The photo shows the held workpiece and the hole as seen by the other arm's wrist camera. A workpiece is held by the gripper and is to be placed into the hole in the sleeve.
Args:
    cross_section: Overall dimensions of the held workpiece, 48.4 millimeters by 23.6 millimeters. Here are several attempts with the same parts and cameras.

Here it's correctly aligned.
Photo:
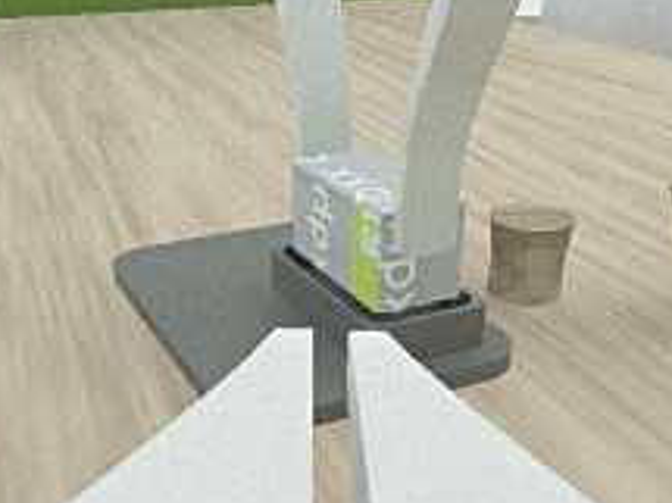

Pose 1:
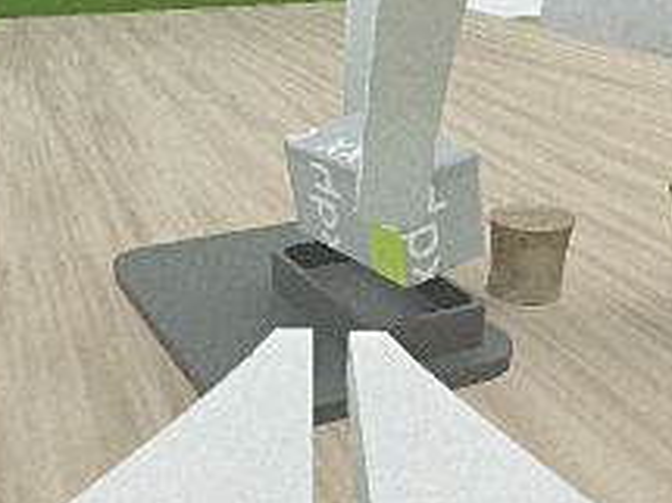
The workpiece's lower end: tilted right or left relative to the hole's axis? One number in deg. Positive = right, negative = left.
9
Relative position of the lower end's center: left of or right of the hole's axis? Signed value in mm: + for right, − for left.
4
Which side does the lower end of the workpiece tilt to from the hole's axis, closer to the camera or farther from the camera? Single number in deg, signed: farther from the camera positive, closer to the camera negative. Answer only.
5
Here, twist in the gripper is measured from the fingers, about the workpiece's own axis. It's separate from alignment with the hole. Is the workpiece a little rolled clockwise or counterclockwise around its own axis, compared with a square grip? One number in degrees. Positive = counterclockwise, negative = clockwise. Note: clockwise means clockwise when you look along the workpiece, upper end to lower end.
29
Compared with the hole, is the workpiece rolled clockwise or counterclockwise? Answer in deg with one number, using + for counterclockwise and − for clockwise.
6
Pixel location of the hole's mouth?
x=371, y=273

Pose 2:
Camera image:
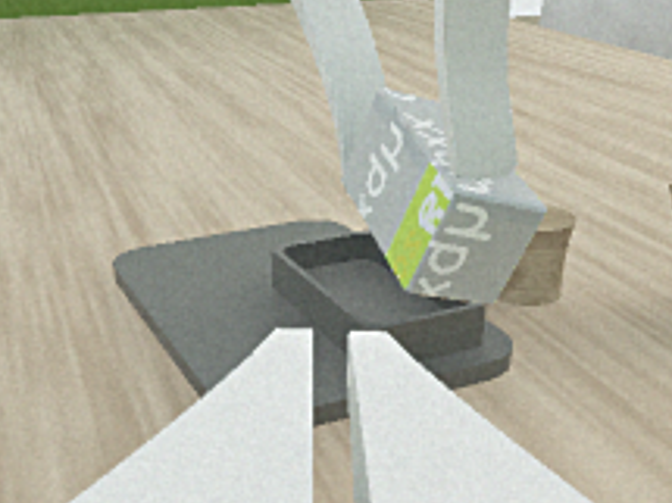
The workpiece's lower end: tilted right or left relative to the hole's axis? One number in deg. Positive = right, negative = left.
-21
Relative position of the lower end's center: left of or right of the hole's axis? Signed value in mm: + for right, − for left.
10
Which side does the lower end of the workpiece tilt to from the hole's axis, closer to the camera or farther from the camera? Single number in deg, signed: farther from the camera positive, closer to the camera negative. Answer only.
6
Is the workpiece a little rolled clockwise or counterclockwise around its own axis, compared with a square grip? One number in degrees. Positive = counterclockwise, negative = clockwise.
1
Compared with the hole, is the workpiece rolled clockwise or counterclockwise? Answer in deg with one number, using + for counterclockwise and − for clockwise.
-8
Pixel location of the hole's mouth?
x=371, y=273

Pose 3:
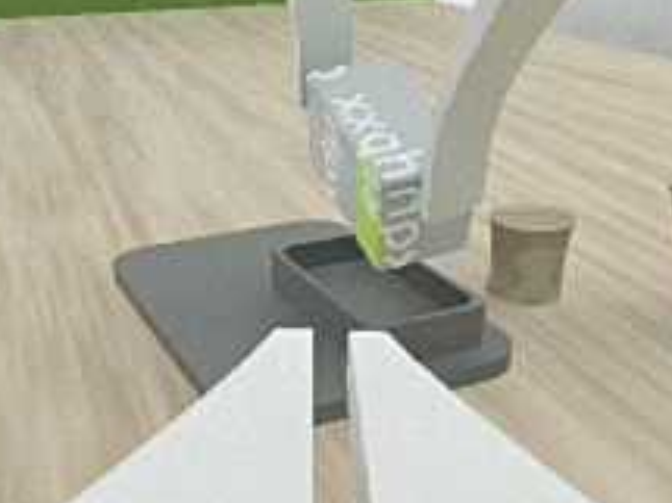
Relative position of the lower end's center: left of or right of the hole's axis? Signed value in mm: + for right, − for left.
3
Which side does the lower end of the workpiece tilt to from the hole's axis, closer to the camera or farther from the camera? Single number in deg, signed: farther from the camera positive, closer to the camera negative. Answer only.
19
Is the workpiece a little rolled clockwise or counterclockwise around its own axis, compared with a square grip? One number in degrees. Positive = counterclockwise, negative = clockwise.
-11
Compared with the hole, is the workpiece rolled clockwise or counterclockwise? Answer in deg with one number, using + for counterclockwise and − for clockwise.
-7
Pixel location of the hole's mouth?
x=371, y=273

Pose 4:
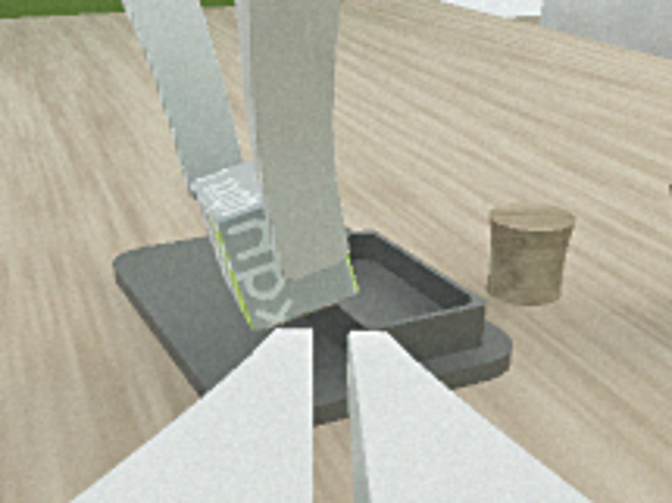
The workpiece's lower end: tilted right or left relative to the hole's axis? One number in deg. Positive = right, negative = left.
16
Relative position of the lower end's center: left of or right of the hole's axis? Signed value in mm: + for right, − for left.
-21
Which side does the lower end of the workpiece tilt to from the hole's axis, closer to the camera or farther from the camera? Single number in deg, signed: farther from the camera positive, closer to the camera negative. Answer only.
-4
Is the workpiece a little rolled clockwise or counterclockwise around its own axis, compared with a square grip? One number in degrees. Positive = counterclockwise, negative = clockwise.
-10
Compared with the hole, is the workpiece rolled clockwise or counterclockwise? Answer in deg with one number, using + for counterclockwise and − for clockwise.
-12
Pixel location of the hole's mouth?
x=371, y=273
